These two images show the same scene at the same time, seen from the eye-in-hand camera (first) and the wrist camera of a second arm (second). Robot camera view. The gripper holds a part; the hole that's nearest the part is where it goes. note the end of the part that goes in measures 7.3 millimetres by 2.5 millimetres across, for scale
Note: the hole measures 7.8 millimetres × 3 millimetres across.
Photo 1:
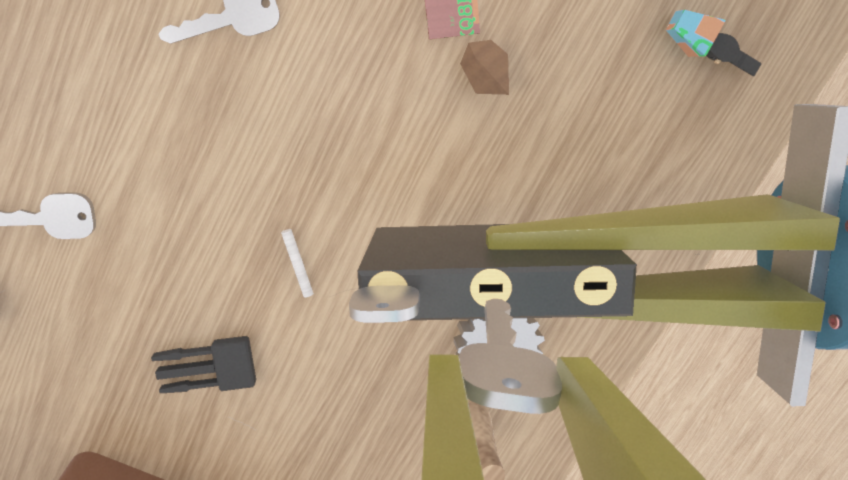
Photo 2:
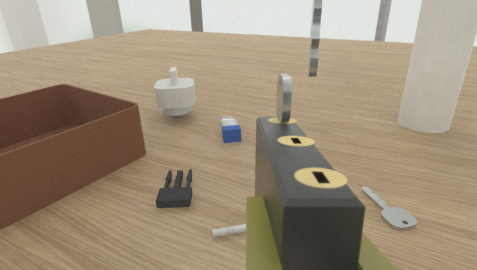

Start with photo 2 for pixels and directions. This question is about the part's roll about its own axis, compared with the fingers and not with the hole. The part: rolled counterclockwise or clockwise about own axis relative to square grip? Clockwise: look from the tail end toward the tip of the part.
Clockwise
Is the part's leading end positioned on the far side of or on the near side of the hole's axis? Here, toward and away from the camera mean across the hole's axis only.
Far side
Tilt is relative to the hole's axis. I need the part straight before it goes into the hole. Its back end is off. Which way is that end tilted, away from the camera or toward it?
Away from the camera.
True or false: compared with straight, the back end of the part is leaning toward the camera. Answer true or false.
false
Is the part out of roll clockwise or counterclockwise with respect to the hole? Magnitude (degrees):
Clockwise, 9°
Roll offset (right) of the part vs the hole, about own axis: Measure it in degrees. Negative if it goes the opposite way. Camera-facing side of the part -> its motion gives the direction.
-9
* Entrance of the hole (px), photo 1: (491, 288)
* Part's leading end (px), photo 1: (497, 302)
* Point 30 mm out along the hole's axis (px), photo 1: (500, 327)
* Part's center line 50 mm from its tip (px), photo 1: (511, 397)
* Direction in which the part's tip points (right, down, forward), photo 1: [0.07, -0.26, 0.96]
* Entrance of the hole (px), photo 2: (295, 140)
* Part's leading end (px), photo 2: (312, 76)
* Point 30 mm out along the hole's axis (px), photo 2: (300, 55)
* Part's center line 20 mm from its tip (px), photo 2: (316, 15)
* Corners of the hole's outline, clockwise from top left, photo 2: (290, 137), (297, 137), (302, 143), (293, 143)
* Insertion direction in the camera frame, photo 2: [-0.01, 0.96, 0.26]
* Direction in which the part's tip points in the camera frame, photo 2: [-0.02, 0.97, 0.22]
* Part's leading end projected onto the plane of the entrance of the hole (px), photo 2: (307, 140)
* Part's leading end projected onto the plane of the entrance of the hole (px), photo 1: (490, 275)
